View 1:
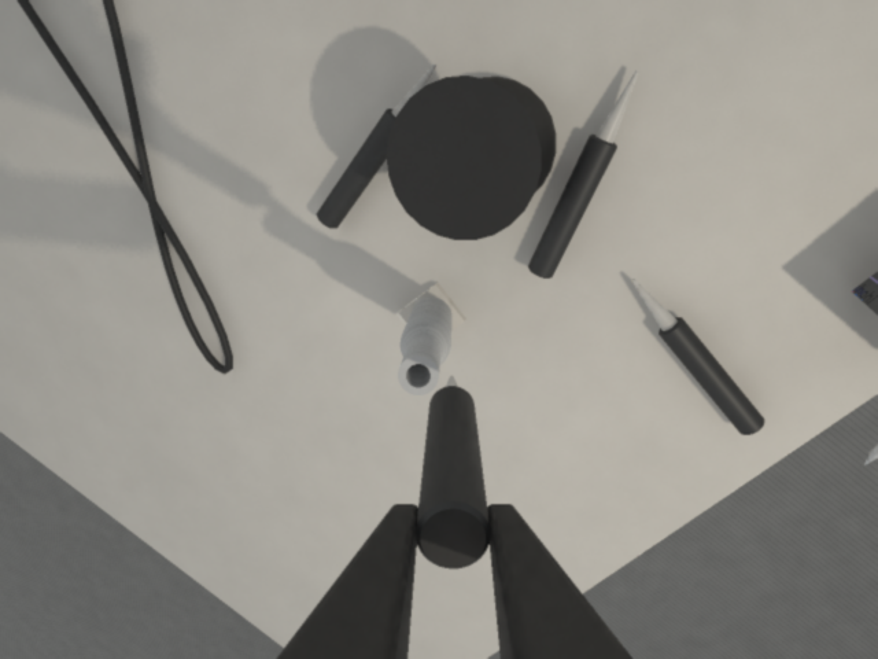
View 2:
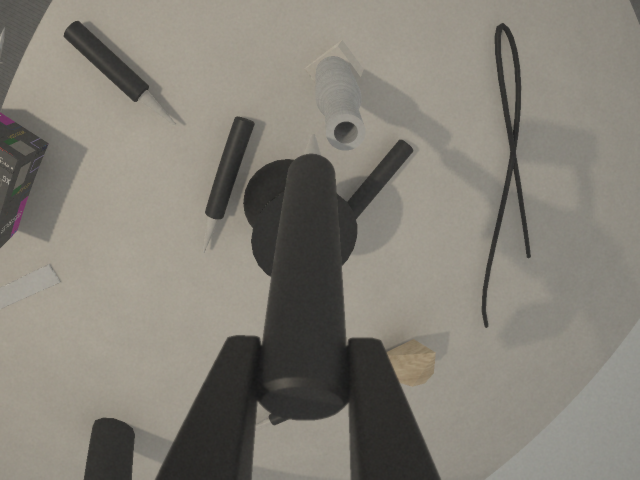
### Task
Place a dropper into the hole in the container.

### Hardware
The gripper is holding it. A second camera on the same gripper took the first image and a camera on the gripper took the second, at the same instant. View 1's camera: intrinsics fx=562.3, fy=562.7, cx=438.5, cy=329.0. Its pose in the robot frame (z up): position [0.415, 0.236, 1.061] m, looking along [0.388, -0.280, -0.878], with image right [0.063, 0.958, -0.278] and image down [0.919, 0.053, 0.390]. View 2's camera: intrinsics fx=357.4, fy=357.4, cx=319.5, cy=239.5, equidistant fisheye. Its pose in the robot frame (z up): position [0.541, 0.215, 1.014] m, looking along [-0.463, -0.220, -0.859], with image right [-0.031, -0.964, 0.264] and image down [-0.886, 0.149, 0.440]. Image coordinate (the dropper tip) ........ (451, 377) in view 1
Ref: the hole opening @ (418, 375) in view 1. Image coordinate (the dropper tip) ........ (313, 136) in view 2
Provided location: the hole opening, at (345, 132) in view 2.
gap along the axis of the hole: 3.5 mm
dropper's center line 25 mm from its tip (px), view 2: (311, 164)
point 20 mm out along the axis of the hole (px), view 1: (414, 392)
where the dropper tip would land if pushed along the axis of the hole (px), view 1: (451, 375)
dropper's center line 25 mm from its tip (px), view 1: (451, 399)
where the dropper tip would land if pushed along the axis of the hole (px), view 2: (313, 132)
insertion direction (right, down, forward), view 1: [0.03, -0.21, 0.98]
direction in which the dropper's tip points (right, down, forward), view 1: [0.02, -0.21, 0.98]
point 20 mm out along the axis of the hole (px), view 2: (350, 153)
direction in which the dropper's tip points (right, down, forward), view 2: [0.00, -0.62, 0.78]
